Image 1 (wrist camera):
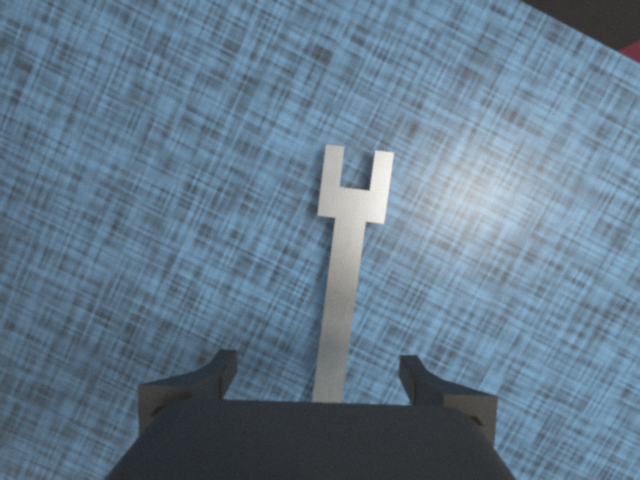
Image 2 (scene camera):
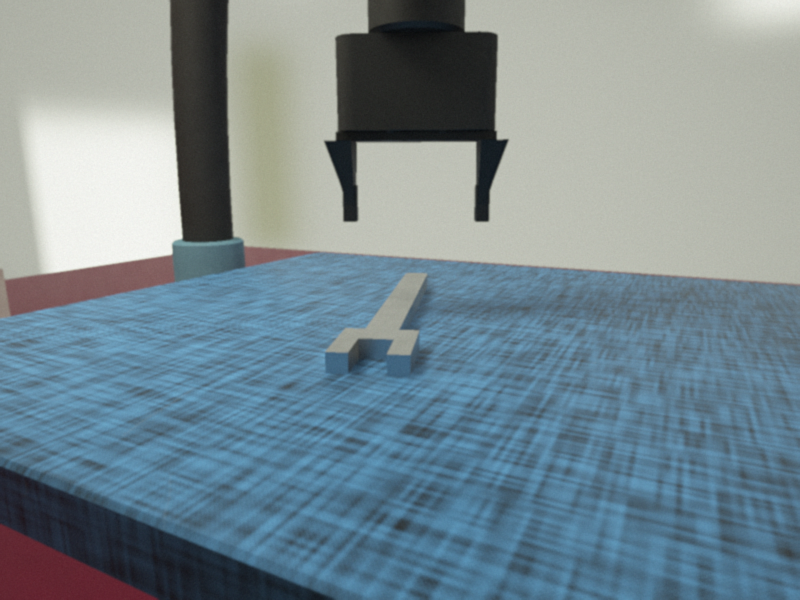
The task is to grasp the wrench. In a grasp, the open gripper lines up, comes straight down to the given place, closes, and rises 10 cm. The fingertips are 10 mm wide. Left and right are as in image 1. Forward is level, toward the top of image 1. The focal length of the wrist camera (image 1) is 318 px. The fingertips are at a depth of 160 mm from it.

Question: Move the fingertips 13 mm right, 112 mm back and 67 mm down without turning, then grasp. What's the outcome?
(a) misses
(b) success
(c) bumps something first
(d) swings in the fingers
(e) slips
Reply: d

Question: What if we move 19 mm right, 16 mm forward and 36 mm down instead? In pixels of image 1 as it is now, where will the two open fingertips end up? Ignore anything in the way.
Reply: (284, 309) and (417, 313)

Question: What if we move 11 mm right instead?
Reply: (258, 361) and (419, 366)

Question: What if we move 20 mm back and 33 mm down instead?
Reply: (252, 367) and (385, 371)
